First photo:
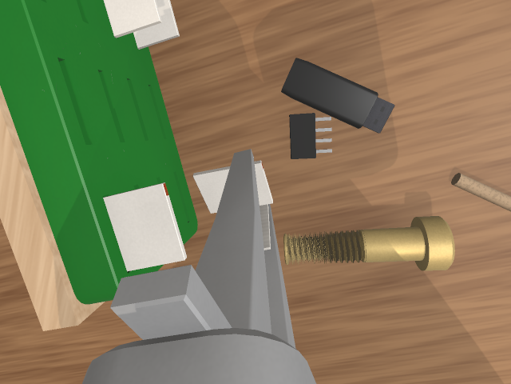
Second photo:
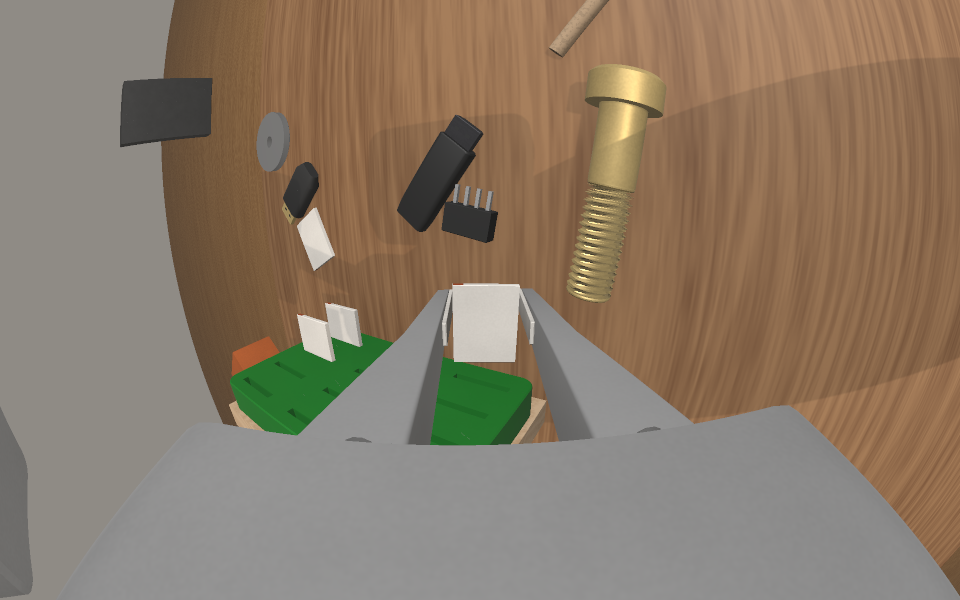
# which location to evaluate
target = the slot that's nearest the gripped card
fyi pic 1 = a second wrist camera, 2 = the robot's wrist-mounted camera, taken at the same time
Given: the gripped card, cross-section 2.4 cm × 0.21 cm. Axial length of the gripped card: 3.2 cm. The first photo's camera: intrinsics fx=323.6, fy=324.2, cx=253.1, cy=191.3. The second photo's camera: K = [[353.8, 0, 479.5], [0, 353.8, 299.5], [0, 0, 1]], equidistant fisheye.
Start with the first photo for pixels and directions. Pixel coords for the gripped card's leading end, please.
(202, 194)
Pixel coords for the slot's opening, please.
(182, 197)
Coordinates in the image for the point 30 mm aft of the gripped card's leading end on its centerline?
(263, 183)
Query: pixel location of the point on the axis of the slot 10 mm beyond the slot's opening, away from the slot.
(201, 192)
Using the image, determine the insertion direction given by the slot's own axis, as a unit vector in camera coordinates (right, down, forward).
[-0.96, 0.22, 0.18]
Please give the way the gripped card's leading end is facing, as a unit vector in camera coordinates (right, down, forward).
[-0.97, 0.17, 0.20]
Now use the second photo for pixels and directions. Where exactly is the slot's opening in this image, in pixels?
(481, 382)
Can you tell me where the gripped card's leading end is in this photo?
(484, 361)
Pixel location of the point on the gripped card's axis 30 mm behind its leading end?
(486, 289)
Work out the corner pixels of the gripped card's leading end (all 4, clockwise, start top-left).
(454, 359), (514, 359), (515, 362), (453, 362)
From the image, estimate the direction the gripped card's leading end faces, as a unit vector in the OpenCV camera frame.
[-0.01, 0.93, 0.38]
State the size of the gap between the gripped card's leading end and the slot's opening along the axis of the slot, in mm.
10 mm
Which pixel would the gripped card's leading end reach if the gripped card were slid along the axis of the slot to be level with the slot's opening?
(484, 381)
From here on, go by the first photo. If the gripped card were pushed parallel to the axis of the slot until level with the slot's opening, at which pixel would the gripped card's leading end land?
(183, 198)
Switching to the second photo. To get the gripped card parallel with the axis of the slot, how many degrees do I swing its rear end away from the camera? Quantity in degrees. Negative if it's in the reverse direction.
3
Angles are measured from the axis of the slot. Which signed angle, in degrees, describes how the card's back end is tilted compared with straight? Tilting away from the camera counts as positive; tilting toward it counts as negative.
-3°
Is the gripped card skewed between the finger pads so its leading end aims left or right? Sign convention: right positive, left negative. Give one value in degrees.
-1
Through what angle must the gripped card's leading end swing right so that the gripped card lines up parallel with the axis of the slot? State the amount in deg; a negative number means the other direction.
1
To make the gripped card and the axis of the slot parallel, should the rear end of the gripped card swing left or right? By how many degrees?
Left, 1°
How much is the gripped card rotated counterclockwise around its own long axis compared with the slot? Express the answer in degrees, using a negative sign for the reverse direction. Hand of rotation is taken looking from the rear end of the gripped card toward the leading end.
29
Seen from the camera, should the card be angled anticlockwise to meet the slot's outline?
No
